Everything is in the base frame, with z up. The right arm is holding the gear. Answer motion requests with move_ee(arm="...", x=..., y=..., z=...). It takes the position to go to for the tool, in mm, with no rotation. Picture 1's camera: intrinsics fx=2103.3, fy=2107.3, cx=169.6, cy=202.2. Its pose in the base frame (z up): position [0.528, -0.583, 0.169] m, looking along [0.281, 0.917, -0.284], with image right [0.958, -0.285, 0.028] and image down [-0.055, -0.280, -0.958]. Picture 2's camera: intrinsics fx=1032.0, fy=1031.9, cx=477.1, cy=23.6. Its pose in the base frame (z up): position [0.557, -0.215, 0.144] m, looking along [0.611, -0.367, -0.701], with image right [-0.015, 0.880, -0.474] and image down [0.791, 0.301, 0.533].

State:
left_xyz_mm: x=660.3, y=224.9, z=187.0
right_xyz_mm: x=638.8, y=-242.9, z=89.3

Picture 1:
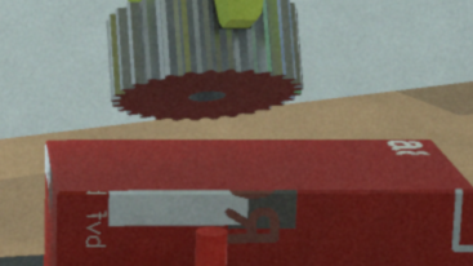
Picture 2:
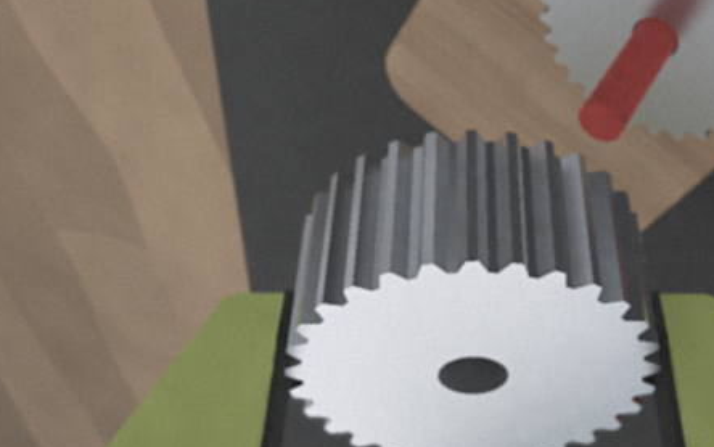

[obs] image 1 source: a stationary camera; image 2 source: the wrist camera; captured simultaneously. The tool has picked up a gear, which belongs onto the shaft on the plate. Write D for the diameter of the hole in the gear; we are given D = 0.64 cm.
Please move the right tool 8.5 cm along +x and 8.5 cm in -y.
move_ee(arm="right", x=723.8, y=-327.9, z=89.3)
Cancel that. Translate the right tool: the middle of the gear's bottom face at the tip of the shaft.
move_ee(arm="right", x=641.6, y=-239.6, z=63.7)
